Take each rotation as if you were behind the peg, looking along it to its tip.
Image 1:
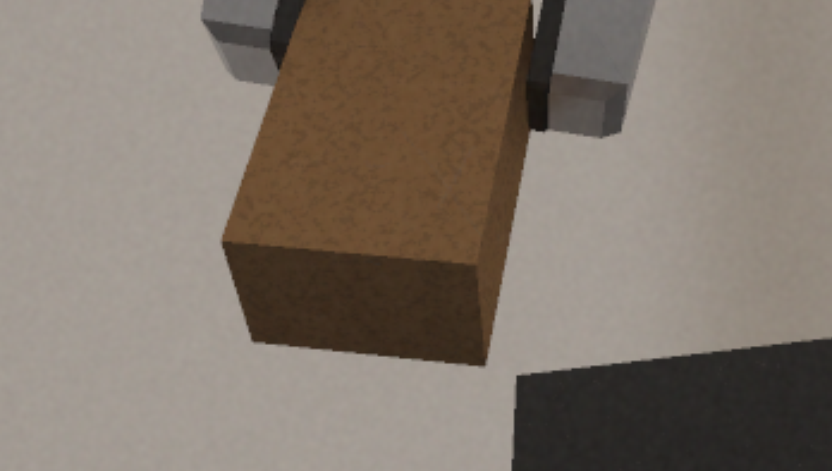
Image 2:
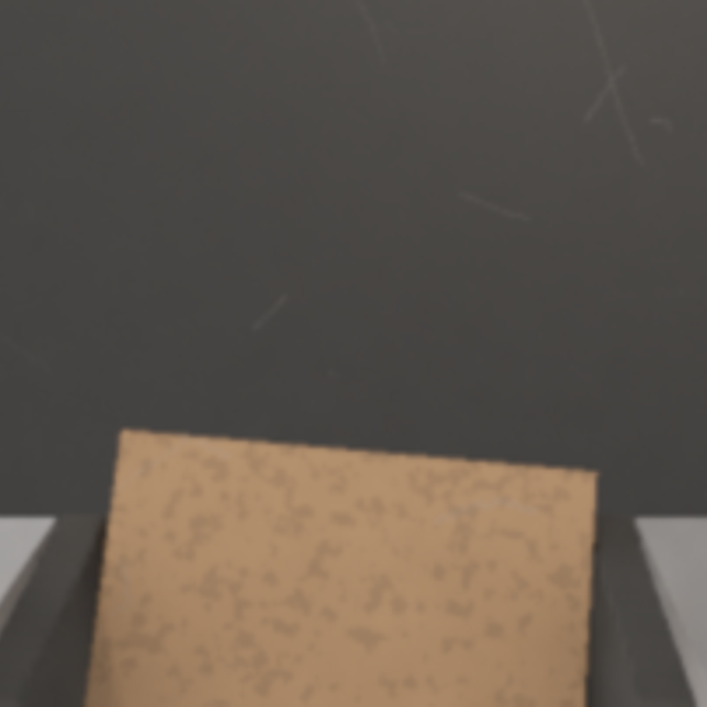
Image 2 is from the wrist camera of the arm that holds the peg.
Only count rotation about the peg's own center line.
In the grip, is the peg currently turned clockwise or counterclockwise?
Clockwise

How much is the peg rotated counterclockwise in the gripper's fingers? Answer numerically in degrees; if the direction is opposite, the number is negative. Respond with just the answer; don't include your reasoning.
-5
